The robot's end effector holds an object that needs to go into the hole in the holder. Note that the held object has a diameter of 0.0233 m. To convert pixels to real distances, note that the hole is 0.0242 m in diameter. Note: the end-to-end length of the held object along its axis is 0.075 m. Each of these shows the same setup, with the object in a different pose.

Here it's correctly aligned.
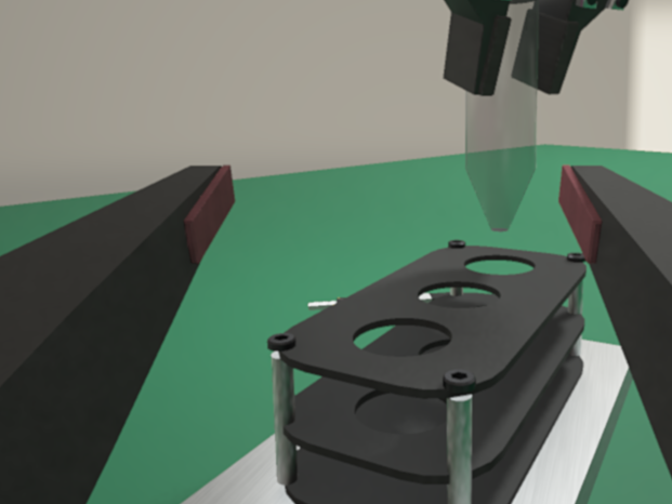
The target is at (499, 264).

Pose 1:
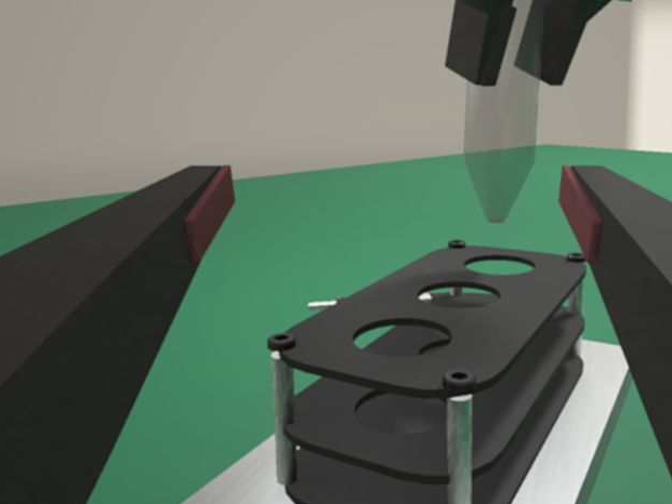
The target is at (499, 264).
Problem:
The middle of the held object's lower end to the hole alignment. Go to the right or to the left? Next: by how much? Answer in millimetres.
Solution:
1.3 mm right

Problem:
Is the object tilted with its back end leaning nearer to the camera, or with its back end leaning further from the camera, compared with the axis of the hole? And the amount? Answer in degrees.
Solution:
1° nearer

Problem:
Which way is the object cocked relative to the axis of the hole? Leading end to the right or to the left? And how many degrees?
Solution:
2° left

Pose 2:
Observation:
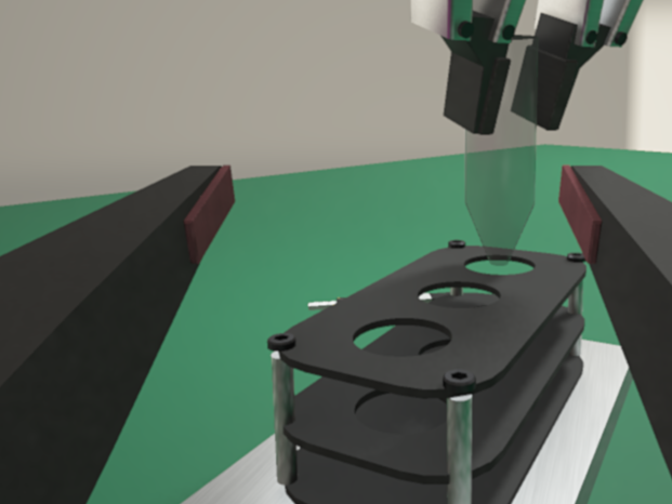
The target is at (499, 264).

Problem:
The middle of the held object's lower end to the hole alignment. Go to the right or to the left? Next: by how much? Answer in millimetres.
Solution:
0.1 mm right

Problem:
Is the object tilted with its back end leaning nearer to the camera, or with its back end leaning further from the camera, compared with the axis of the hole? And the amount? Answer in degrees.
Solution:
0°

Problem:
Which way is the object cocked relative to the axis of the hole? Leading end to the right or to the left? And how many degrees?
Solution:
0°

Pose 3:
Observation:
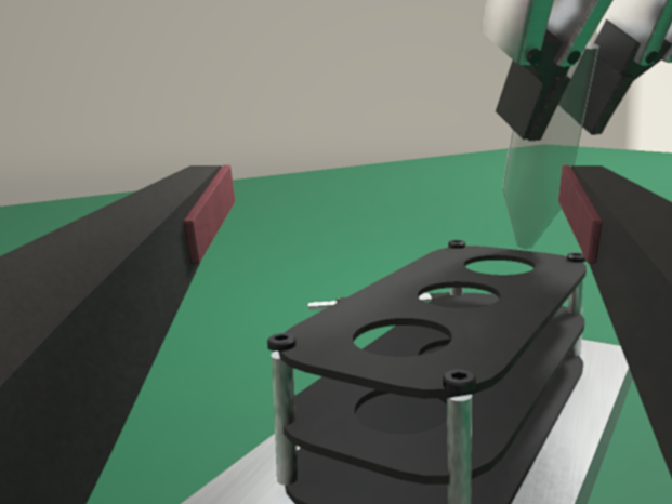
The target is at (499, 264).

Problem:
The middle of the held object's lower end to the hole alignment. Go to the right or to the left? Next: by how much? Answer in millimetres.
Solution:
8.8 mm left

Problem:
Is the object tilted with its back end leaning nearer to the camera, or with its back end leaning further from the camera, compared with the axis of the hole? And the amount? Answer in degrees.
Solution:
11° nearer

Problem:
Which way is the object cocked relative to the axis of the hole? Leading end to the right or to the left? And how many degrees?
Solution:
9° left

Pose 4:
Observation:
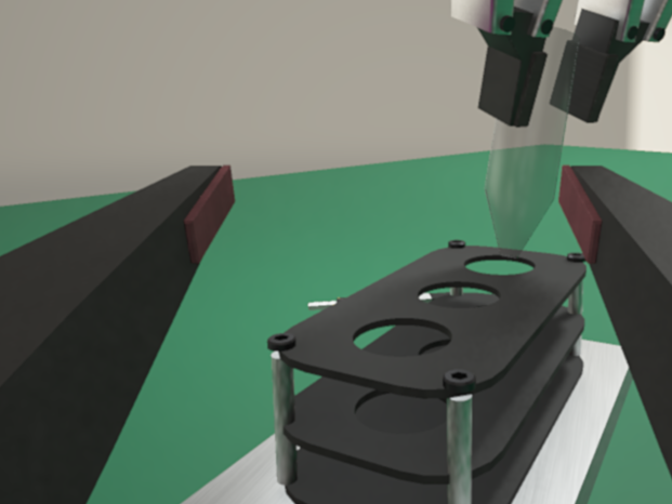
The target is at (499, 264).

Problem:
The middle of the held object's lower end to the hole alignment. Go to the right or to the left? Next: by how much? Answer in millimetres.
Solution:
3.1 mm left

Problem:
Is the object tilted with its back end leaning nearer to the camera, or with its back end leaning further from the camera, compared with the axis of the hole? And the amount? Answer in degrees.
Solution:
12° further

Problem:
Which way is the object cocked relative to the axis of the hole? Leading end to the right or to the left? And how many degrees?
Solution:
9° left

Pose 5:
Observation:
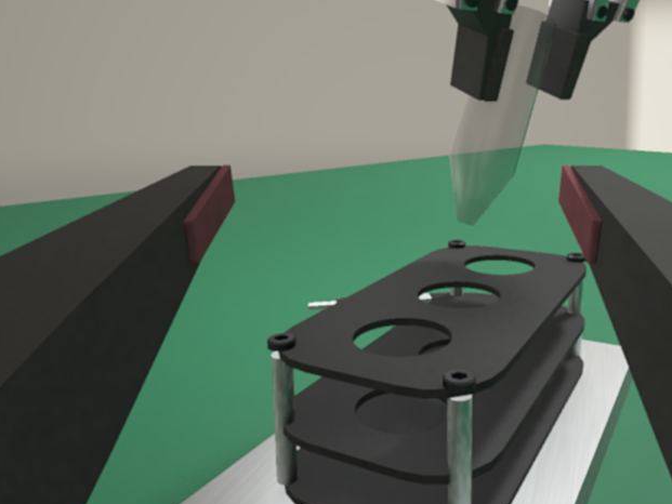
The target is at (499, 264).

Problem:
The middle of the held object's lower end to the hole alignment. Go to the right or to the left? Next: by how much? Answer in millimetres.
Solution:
11.7 mm right

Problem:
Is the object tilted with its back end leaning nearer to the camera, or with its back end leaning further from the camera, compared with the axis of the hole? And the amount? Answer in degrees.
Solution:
14° further

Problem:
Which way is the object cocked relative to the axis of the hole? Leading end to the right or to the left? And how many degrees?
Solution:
15° left

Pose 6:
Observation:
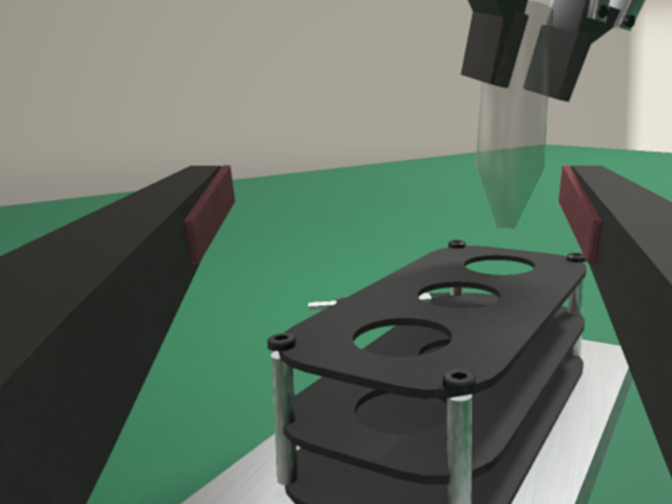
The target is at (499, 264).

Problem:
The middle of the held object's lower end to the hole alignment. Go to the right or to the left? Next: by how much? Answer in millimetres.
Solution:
2.1 mm left

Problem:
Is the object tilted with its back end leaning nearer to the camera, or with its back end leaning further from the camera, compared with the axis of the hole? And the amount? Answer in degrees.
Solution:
11° further

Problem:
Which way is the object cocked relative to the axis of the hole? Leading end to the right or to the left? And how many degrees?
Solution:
3° left

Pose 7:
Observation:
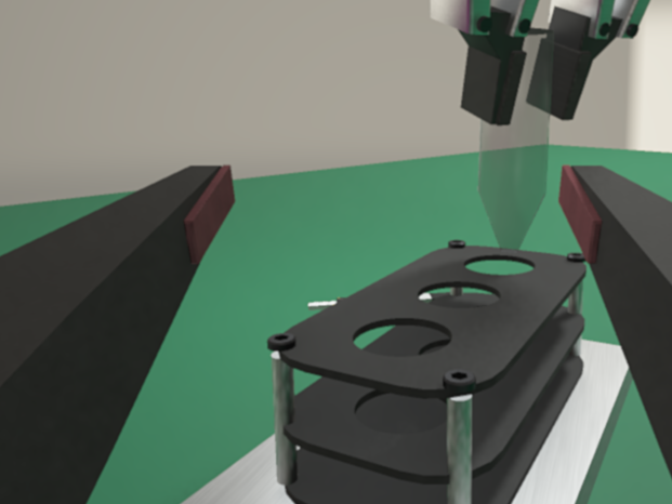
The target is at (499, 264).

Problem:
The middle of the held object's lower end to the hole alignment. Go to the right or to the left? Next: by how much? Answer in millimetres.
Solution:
3.3 mm left

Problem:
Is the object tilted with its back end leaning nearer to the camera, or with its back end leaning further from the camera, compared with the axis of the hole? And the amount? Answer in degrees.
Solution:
1° further

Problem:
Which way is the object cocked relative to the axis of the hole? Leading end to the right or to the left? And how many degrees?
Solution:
2° left
